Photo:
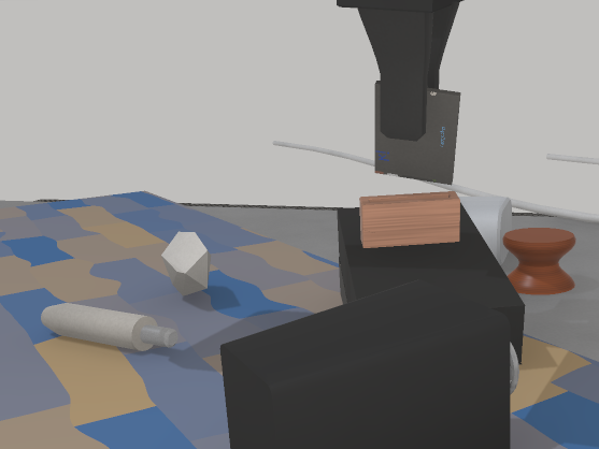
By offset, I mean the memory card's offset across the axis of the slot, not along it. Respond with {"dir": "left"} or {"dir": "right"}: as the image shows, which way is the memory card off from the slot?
{"dir": "right"}

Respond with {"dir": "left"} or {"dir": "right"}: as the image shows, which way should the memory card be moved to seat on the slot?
{"dir": "left"}

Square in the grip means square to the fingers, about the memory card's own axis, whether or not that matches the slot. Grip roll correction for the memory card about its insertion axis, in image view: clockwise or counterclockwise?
clockwise

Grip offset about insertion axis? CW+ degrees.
-9°

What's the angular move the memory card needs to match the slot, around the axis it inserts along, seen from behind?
21 degrees counterclockwise

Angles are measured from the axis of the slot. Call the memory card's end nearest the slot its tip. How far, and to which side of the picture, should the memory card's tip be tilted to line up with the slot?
2° to the right

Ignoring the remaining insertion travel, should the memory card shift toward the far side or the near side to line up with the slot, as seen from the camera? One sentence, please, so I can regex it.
It should shift toward the near side.

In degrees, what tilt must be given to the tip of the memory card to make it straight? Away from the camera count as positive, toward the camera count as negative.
-21°

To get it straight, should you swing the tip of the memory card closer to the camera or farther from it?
closer

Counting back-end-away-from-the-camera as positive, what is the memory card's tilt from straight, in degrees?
-21 degrees
